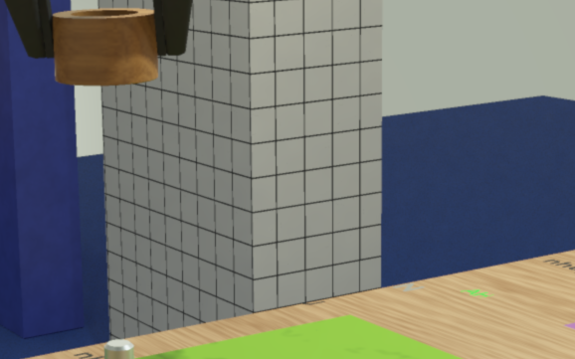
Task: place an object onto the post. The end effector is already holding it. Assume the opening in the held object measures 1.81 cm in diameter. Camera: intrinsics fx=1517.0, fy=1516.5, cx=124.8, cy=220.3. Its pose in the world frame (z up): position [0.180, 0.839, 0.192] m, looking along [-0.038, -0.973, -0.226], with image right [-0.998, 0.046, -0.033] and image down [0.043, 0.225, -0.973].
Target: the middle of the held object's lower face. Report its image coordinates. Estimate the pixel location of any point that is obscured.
(106, 78)

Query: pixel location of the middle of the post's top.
(118, 343)

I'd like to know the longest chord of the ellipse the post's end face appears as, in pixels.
23 px

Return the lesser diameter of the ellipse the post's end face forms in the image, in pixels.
7 px

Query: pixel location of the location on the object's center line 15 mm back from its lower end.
(104, 22)

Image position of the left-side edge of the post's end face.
(107, 343)

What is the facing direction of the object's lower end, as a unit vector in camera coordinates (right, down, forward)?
[0.03, 0.97, 0.23]

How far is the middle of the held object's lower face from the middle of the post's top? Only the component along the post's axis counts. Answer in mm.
72.5 mm

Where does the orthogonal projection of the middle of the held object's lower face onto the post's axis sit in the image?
(109, 81)

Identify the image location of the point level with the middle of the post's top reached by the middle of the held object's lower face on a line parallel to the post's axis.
(116, 337)

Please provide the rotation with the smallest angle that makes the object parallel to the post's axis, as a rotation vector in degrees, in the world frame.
[0, 0, 0]

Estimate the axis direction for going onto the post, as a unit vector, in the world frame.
[0.00, 0.00, -1.00]

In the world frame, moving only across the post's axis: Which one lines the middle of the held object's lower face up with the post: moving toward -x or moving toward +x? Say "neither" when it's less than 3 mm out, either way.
neither

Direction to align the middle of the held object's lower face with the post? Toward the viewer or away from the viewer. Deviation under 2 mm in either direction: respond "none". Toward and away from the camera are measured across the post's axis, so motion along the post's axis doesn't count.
Toward

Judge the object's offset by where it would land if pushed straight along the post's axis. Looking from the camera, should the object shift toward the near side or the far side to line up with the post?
Near side

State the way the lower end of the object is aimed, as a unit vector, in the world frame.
[0.00, 0.00, -1.00]

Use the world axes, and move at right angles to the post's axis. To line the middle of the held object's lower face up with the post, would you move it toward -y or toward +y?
+y
